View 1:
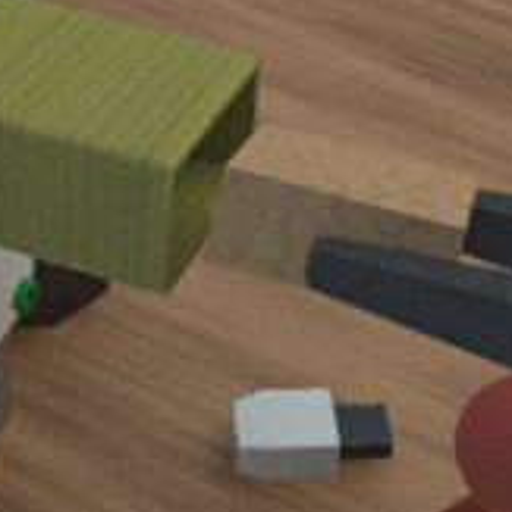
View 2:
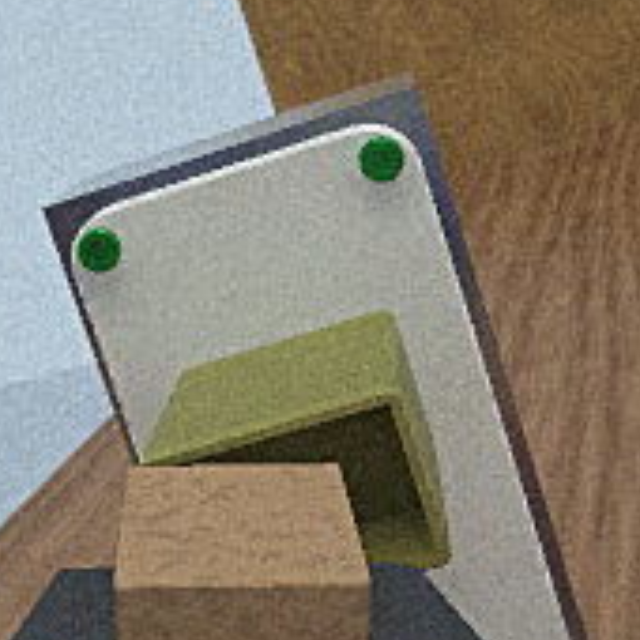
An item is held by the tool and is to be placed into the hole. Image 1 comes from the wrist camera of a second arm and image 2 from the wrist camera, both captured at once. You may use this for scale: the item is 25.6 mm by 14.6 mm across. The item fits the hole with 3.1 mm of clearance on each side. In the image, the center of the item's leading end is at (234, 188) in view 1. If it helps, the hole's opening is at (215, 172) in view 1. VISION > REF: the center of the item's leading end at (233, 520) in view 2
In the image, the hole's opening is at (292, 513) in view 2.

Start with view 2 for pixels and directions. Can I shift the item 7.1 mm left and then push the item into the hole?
Not yet. That move goes the wrong way. Tilt the item's back end 7 deg left, pivoting on its leading end. Turn it 18 deg counterclockwise, as seen from its back end. Move the item 7.1 mm right. Then slide it straight in.
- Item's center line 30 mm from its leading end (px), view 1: (430, 239)
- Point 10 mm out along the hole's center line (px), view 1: (276, 189)
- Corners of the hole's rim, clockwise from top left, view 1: (258, 67), (249, 174), (170, 285), (176, 171)
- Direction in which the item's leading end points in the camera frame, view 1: [-0.97, -0.25, 0.06]
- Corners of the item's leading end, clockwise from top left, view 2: (128, 465), (338, 462), (337, 574), (131, 577)
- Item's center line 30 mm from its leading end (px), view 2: (241, 630)
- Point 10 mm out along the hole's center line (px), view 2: (289, 542)
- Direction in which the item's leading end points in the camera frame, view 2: [0.00, -0.24, 0.97]
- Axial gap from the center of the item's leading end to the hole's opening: 5.5 mm
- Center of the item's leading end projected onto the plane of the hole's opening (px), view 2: (237, 505)
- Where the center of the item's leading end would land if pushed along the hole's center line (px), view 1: (200, 178)
